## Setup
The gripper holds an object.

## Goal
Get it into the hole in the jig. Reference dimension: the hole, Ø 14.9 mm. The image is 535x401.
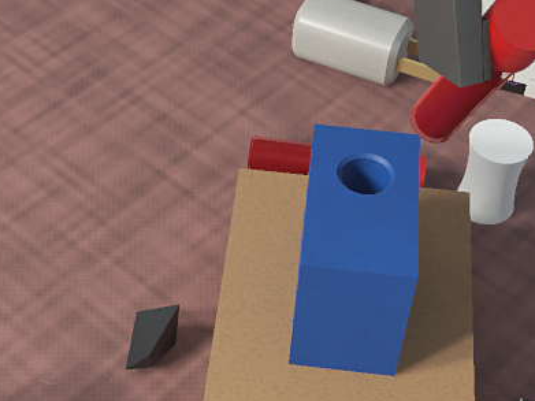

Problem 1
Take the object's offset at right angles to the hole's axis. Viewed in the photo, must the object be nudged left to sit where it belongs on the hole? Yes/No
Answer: Yes

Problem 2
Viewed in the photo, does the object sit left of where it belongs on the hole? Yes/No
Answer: No

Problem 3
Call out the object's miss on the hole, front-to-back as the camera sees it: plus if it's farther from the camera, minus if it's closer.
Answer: +9.5 mm

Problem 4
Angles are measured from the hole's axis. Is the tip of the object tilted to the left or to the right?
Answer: The tip is tilted to the left.

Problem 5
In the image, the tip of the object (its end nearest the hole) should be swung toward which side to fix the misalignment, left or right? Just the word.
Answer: right

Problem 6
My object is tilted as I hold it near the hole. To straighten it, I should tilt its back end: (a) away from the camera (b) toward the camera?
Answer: a

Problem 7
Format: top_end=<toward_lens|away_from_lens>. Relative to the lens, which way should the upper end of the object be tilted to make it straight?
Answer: top_end=away_from_lens
